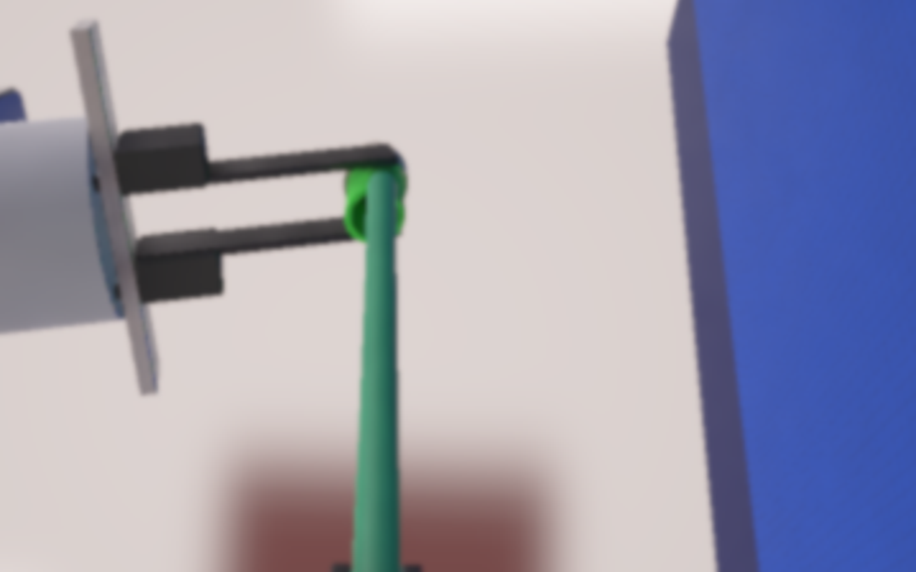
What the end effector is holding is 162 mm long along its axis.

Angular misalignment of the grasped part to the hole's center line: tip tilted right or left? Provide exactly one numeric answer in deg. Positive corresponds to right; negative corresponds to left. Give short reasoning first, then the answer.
Tip at x=382, y=185
50 mm back along its center line: x=380, y=279
If it were straight, that would be at x=381, y=248
The difference has a component of 0.5 px left
At about 4.14 px/mm, that's 0.5 / 4.14 = 0.1 mm
Its back end leans asin(0.1 / 50) = 0° that way
So: 0
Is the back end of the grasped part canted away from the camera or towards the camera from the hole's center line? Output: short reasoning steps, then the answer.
Tip at x=382, y=185
50 mm back along its center line: x=380, y=279
If it were straight, that would be at x=381, y=248
The difference has a component of 32.1 px away from the camera
At about 3.86 px/mm, that's 32.1 / 3.86 = 8.3 mm
Its back end leans asin(8.3 / 50) = 10° that way, so its tip points towards the camera
So: Away
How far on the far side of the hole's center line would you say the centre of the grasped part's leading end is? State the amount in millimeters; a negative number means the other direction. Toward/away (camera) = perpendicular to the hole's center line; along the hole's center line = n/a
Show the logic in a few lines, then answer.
Tip at x=382, y=185, hole at x=374, y=217
Gap along the axis ≈ 6.2 mm
Pushed straight in, it lands at x=382, y=178
Its miss has a component of 38.5 px towards the camera
Scale that way ≈ 3.27 px/mm
Offset = 38.5 / 3.27 = 11.8 mm
So: -11.8
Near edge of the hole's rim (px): x=375, y=193
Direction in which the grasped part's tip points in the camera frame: [0.03, -0.60, 0.80]
